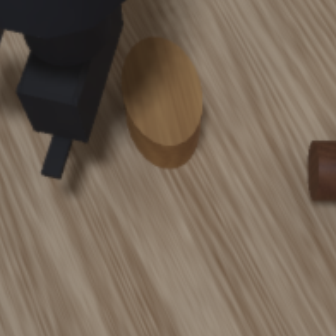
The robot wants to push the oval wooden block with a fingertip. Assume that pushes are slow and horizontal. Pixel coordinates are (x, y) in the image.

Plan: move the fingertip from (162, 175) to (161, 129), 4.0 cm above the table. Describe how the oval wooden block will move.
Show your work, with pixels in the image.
In the image, it goes mostly up.
The center of mass is at (162, 103). Projected to the push's height, it's at (161, 92).
The push's line passes through the center of mass.
Pushing up, through the center of mass, slides it with almost no turn.
Answer: It slides along with almost no turn.
